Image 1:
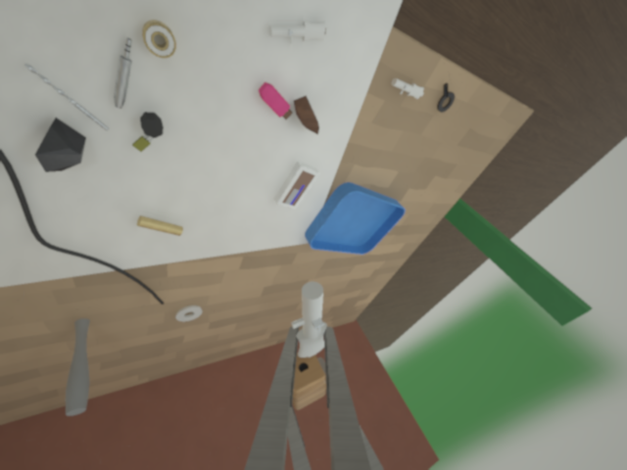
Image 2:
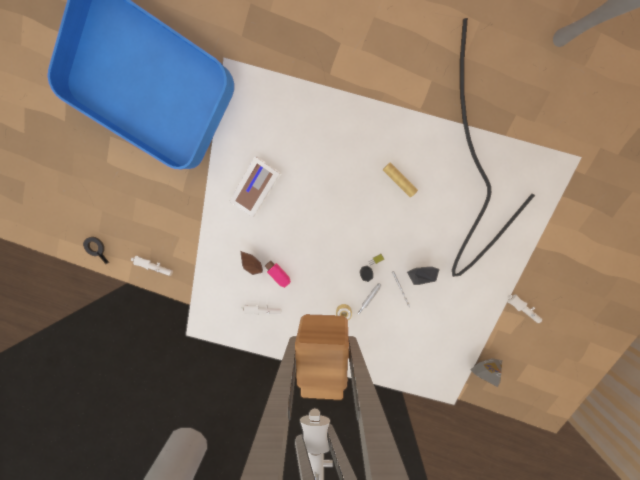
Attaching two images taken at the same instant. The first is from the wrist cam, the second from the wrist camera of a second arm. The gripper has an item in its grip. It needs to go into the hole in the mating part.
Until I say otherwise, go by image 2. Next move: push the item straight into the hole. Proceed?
Not yet. Shift the item 4 mm right and 2 mm farther from the camera. Then push it straight in.
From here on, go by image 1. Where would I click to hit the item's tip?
(311, 353)
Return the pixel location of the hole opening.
(303, 367)
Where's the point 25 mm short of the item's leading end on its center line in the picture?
(311, 330)
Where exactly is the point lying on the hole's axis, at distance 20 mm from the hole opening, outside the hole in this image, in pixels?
(302, 351)
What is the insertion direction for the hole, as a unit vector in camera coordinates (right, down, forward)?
[-0.01, 0.72, 0.69]
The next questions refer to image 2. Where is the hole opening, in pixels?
(323, 380)
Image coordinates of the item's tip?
(314, 413)
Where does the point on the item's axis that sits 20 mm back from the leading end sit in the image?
(315, 441)
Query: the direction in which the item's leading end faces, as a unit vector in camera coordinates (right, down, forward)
[-0.01, -0.93, -0.36]
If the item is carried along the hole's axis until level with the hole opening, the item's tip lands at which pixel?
(314, 384)
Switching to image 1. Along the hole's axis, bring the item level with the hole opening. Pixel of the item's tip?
(311, 368)
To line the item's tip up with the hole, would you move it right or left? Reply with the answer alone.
left
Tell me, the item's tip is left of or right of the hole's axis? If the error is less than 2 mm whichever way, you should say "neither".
right
